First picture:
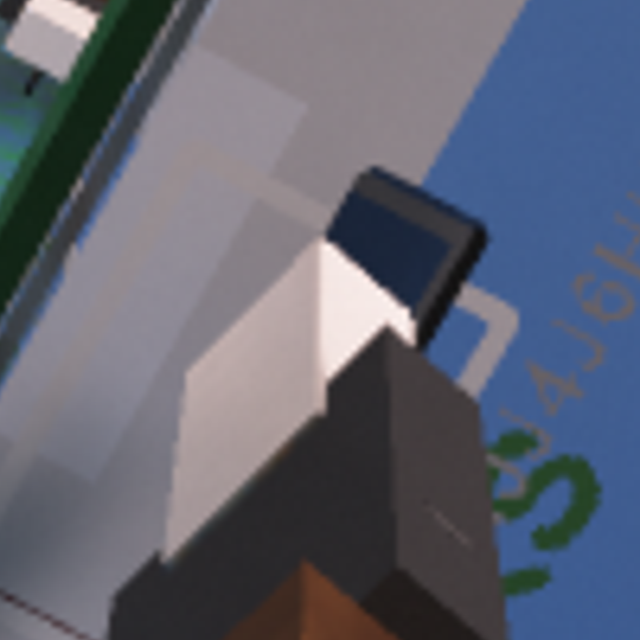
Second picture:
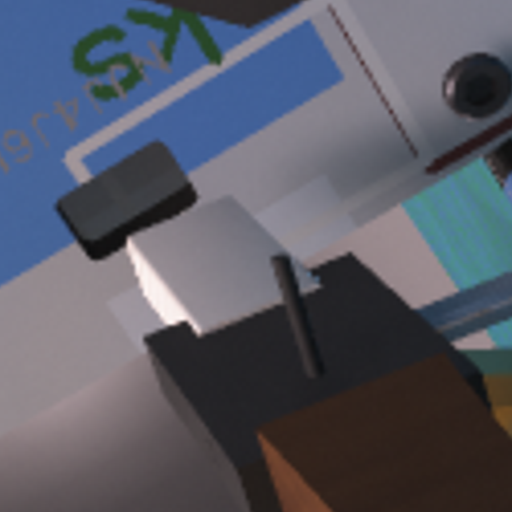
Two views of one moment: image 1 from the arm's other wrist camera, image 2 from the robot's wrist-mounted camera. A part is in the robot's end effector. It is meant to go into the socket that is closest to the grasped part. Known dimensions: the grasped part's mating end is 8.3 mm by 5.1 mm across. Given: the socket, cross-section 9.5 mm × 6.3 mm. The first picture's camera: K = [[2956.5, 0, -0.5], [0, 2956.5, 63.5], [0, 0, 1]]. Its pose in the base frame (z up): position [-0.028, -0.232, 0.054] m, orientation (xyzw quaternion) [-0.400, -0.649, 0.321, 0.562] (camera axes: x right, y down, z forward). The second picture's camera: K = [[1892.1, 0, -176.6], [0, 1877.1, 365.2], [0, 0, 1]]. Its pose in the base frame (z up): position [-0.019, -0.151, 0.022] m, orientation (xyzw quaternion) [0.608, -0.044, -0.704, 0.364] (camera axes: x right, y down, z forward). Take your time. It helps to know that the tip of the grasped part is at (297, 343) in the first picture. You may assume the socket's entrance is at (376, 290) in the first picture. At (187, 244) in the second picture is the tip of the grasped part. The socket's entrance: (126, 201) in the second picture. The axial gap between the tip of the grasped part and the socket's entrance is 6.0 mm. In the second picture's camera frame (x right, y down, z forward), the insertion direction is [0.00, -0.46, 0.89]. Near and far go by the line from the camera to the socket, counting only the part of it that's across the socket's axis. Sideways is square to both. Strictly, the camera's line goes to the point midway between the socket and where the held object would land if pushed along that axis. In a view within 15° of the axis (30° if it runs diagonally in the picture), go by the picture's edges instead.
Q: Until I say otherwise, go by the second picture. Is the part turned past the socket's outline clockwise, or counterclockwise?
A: clockwise

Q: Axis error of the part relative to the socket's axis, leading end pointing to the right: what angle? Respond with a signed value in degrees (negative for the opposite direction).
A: -7.3

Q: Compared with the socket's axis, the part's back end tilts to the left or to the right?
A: Right

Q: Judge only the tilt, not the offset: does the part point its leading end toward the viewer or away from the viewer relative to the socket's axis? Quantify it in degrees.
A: 1.3 degrees away

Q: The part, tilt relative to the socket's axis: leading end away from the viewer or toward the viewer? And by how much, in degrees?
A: 1.3 degrees away

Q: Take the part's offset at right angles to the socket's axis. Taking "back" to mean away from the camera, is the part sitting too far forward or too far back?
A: too far back

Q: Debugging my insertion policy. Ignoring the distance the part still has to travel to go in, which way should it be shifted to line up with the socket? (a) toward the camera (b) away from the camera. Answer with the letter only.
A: a
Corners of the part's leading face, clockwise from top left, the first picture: (319, 237), (408, 315), (276, 447), (188, 372)
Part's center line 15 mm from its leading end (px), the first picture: (293, 494)
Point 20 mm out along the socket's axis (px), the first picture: (420, 420)
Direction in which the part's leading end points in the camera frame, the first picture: [0.11, -0.27, 0.96]
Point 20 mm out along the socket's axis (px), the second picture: (171, 317)
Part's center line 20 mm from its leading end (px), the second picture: (278, 349)
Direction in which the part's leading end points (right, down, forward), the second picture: [-0.11, -0.39, 0.91]
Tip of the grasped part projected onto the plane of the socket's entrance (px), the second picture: (173, 213)
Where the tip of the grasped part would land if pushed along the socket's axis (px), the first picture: (290, 308)
